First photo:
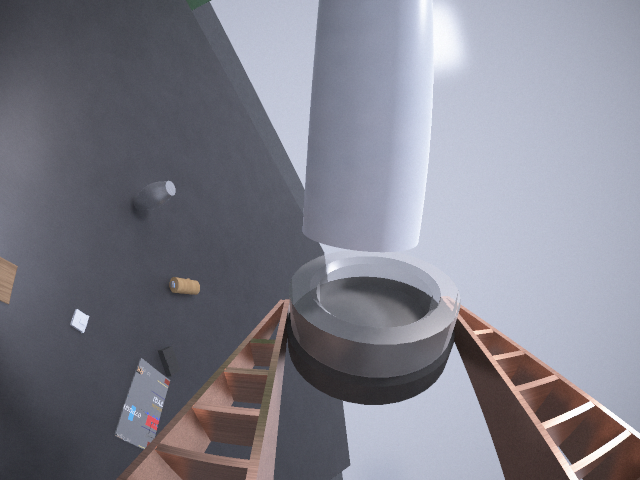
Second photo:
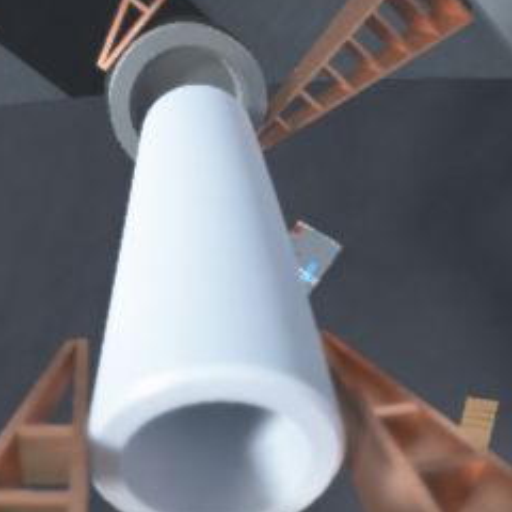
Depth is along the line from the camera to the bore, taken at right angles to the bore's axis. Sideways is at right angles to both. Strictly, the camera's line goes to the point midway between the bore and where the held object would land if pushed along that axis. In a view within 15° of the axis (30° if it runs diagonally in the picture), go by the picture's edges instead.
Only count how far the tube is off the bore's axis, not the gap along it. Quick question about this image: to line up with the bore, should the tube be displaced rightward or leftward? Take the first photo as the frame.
It should be displaced rightward.

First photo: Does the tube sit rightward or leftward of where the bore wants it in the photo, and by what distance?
Leftward, 5.8 mm

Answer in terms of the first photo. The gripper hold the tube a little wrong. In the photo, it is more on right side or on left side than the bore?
Left side

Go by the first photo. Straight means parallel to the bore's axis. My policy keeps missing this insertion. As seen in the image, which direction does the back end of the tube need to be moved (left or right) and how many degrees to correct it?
Left, 2 degrees

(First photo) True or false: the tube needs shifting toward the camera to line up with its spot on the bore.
True

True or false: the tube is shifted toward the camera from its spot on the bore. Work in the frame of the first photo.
False

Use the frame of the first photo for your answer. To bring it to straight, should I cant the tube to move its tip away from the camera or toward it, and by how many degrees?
Tip away from the camera, 8°
